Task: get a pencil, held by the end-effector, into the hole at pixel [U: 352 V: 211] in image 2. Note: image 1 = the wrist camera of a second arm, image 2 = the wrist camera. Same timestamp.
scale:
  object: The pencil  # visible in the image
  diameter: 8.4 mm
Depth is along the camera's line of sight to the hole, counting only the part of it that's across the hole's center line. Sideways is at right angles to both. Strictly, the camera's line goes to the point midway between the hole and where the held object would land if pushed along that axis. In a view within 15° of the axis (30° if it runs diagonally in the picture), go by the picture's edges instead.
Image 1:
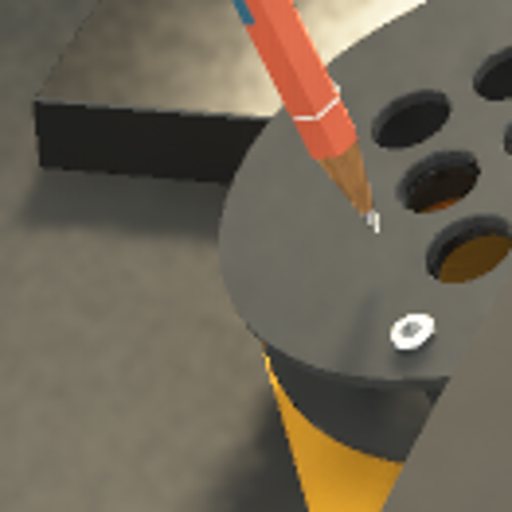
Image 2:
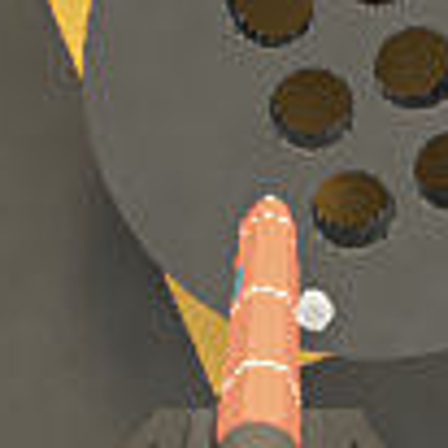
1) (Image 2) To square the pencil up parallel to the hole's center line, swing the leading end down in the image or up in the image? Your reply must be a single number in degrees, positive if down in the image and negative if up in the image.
1
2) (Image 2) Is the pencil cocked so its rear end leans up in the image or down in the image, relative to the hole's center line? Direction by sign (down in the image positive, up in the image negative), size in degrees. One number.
1
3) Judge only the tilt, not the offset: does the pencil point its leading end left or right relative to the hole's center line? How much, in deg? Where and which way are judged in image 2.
Left, 1°
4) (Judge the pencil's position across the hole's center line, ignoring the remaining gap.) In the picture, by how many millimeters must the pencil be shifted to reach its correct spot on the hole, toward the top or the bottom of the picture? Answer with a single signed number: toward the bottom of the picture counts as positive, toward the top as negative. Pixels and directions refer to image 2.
+3.4 mm
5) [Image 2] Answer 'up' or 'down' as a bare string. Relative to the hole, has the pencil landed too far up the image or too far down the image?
up
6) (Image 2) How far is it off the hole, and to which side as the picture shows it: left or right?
13.7 mm to the left
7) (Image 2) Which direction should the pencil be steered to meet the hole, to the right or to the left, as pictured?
It should be steered to the right.
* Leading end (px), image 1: (376, 229)
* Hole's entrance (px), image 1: (468, 247)
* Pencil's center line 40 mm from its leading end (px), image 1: (279, 35)
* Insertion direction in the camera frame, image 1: [0.32, 0.80, 0.51]
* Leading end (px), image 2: (270, 197)
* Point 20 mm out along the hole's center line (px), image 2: (354, 239)
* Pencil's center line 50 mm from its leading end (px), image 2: (266, 285)
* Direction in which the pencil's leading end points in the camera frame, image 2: [-0.02, -0.23, 0.97]
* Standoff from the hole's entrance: 0.44 cm
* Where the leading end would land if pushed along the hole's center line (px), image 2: (271, 192)
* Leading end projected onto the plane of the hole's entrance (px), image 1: (387, 250)
